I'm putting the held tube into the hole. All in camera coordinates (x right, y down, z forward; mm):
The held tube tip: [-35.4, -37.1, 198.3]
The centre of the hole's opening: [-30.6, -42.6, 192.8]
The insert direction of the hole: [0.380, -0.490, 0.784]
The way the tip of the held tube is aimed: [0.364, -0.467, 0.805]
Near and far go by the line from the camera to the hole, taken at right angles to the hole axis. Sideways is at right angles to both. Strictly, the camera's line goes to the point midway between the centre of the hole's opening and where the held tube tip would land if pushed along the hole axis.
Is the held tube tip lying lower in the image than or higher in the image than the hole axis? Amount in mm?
3 mm lower

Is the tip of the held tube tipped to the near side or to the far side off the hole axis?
far side

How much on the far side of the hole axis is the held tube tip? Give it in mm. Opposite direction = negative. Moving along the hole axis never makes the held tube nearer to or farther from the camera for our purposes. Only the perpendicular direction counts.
8

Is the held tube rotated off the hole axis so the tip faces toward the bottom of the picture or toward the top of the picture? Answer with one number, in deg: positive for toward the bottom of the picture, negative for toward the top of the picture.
1
